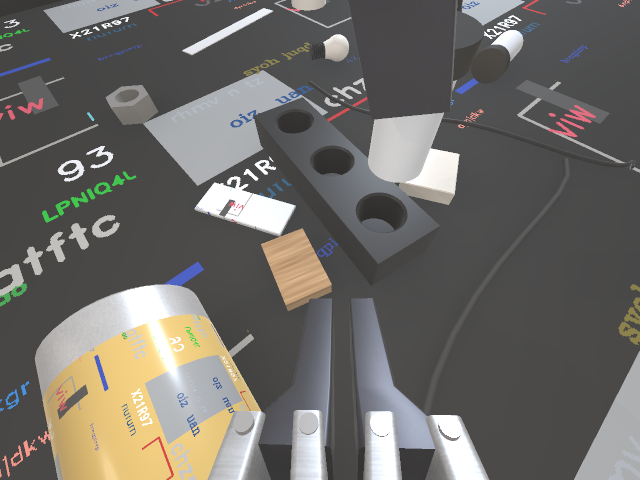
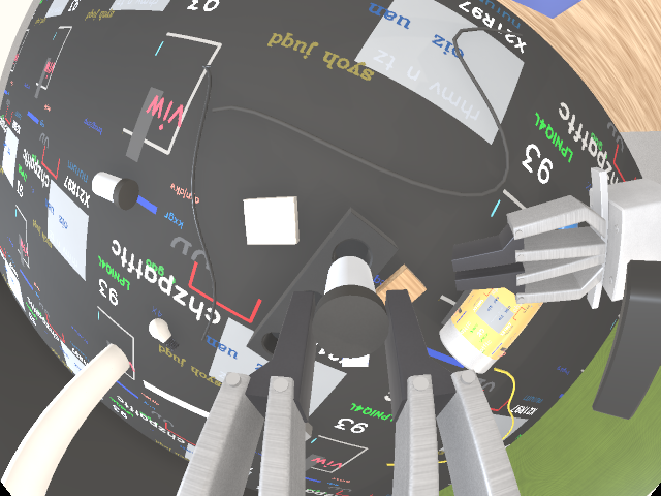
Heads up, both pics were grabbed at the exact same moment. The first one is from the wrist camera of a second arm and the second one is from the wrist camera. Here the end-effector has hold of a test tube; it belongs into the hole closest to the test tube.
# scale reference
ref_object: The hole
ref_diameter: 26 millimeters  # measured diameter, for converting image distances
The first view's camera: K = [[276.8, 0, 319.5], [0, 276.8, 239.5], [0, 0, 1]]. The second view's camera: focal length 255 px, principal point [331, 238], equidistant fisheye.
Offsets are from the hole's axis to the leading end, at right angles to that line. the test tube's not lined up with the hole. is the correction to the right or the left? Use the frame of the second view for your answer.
to the right

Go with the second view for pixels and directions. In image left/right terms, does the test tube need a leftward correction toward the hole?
No

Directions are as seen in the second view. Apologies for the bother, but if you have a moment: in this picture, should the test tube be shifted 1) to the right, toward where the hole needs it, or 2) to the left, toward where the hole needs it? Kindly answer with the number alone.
1
